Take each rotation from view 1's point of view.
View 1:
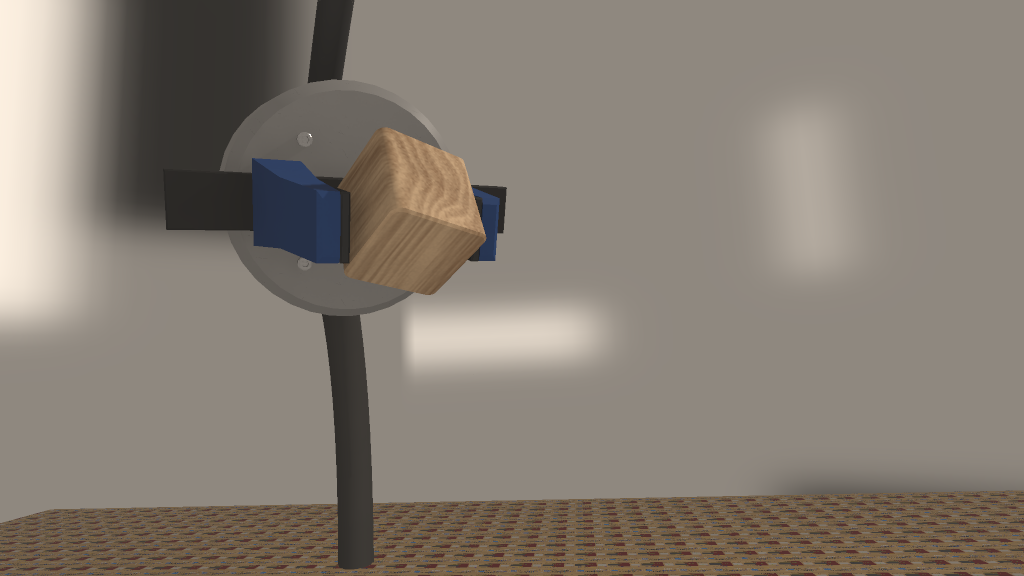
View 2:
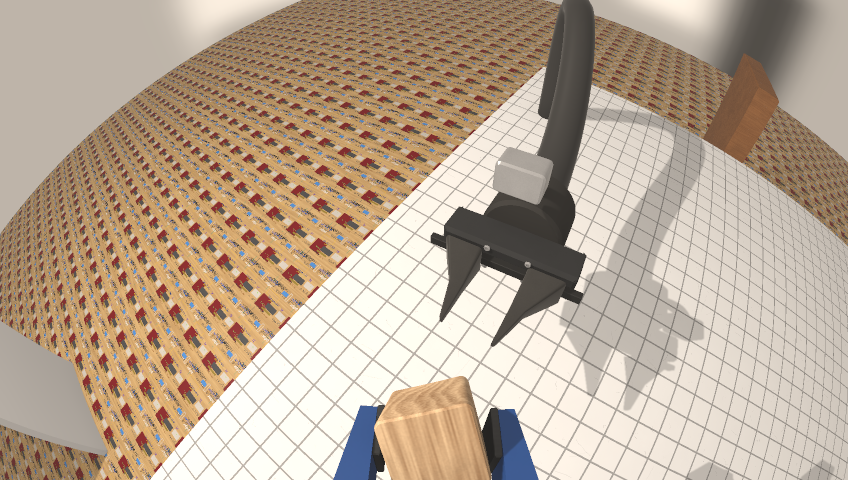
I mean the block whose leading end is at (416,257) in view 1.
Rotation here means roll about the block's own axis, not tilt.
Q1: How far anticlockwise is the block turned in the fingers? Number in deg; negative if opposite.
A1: -17

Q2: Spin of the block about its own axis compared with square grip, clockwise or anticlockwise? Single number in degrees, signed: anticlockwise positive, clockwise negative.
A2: -17
